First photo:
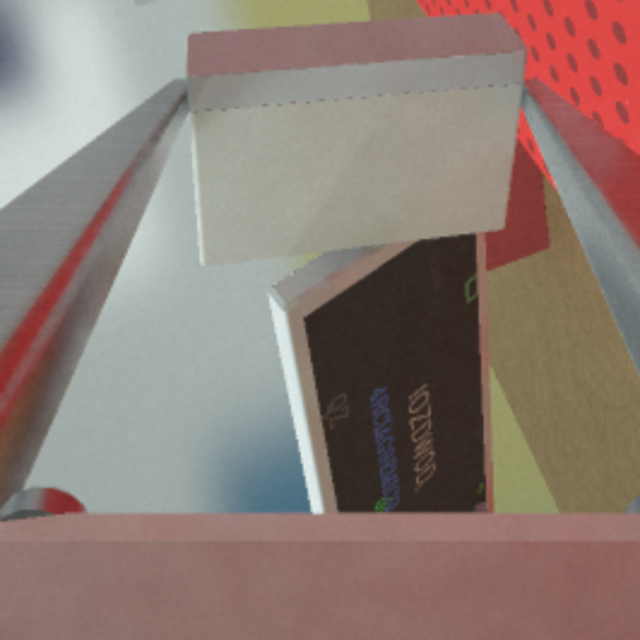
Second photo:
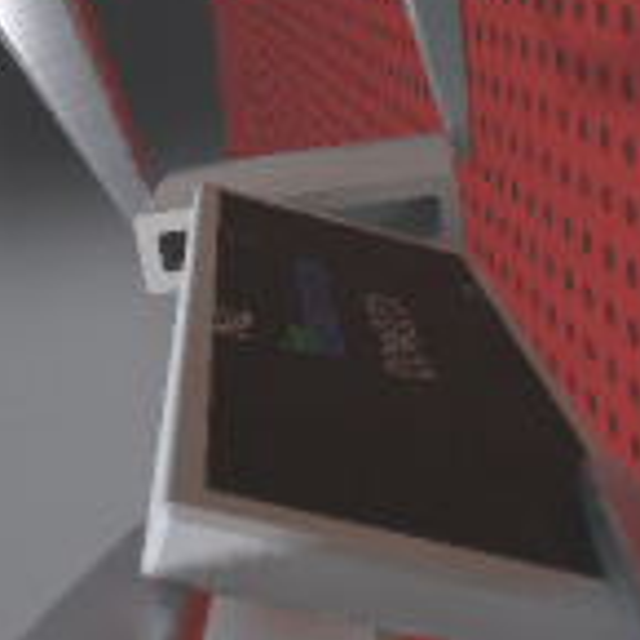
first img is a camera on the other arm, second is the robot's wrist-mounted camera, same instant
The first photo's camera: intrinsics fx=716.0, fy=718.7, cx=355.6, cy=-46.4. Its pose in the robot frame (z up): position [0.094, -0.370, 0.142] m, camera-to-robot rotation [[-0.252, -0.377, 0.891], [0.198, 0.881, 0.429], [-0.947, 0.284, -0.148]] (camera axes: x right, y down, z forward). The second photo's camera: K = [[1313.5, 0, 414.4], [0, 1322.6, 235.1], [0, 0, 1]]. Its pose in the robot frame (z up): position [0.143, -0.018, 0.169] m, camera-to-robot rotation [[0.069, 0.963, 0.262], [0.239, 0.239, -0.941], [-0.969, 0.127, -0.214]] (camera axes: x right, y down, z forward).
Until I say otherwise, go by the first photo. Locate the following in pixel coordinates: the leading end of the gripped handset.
(382, 227)

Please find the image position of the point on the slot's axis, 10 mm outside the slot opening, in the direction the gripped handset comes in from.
(351, 255)

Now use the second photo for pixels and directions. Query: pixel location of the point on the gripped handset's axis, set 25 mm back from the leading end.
(345, 271)

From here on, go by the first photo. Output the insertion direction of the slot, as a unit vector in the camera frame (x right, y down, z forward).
[0.02, -0.92, -0.38]

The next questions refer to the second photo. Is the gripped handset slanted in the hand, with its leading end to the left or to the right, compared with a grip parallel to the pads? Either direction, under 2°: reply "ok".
Left

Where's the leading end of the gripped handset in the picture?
(334, 235)

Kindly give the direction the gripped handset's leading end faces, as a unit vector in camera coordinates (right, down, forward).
[-0.13, -0.24, 0.96]

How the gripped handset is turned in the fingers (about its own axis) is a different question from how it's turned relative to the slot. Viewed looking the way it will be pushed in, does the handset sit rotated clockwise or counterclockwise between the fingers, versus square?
clockwise

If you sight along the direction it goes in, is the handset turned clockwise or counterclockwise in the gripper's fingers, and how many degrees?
Clockwise, 18 degrees

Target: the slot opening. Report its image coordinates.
(300, 234)

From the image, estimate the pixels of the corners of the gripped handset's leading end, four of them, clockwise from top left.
(204, 185), (468, 257), (459, 283), (196, 212)

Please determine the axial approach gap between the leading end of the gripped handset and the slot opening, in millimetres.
4

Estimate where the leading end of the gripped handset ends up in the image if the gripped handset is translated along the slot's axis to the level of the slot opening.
(335, 230)

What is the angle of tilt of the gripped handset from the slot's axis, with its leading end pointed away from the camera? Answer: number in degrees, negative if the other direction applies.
3

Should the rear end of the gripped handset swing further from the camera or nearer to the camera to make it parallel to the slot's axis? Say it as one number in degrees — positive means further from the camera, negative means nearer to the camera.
3

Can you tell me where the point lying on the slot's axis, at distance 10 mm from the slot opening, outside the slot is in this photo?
(296, 248)

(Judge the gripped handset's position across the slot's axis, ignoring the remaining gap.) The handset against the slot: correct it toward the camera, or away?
away

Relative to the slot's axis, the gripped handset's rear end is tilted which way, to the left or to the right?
Right

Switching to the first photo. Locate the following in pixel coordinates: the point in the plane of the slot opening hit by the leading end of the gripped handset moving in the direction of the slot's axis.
(383, 214)

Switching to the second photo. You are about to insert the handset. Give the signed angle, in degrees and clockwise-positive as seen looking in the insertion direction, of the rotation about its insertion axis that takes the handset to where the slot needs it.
-25°

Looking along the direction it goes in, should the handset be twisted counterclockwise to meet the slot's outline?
Yes.

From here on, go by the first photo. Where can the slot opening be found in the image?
(352, 219)

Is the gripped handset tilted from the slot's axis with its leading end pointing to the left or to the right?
Left
